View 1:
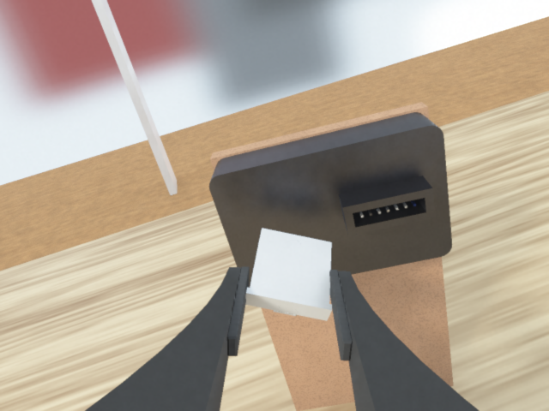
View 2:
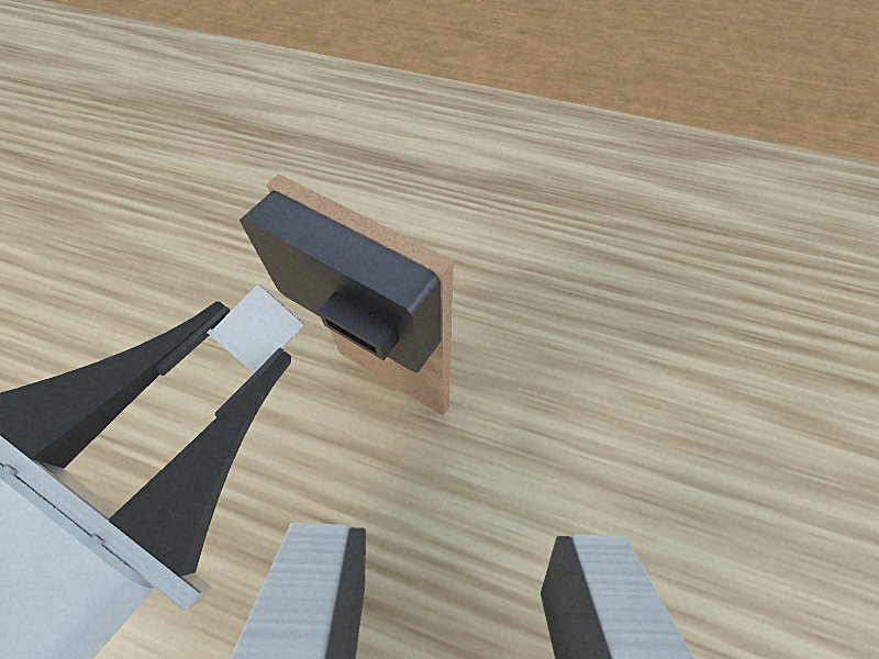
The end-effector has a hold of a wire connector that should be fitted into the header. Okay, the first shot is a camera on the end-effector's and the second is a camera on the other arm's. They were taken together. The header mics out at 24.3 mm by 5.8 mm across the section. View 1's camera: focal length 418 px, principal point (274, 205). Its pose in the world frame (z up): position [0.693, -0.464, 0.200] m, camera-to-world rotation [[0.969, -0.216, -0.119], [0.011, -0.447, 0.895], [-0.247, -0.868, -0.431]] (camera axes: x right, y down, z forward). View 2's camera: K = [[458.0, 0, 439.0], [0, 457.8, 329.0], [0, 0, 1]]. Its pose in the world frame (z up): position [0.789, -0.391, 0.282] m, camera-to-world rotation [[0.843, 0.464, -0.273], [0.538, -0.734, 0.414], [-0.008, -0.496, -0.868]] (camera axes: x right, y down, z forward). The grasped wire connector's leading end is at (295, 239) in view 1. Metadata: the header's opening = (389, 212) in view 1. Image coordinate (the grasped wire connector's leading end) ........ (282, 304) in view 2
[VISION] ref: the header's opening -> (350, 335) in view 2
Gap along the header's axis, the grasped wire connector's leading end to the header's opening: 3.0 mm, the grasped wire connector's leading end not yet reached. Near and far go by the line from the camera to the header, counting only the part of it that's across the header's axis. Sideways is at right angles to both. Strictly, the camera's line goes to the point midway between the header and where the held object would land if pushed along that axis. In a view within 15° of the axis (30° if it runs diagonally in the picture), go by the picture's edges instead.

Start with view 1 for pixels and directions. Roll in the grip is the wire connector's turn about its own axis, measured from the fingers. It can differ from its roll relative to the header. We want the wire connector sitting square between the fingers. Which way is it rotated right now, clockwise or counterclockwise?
Right now it's rotated clockwise, by 9°.

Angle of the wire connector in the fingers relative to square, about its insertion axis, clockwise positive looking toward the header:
+9°

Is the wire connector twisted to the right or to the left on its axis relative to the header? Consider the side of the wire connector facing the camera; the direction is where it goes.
Right

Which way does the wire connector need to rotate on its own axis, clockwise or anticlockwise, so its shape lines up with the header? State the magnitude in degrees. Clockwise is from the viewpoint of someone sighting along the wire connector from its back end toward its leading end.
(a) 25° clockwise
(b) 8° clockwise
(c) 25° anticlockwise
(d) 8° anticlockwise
c
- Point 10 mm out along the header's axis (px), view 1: (396, 227)
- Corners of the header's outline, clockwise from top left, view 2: (324, 317), (375, 347), (376, 354), (328, 325)
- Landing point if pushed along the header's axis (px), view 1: (294, 235)

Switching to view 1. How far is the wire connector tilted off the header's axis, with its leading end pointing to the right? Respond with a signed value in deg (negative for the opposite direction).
+11

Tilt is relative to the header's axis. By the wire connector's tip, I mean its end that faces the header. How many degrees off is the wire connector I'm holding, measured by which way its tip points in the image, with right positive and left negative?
11°
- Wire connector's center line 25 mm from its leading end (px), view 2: (238, 350)
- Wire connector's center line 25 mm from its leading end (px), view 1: (288, 301)

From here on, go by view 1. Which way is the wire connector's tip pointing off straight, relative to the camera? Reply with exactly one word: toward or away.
toward

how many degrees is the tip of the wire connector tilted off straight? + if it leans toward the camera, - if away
+14°
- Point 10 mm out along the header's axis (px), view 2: (334, 355)
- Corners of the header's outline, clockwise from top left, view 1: (352, 213), (424, 197), (426, 212), (355, 227)
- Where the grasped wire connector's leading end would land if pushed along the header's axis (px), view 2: (287, 299)
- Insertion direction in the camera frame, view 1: [0.01, -0.45, 0.89]
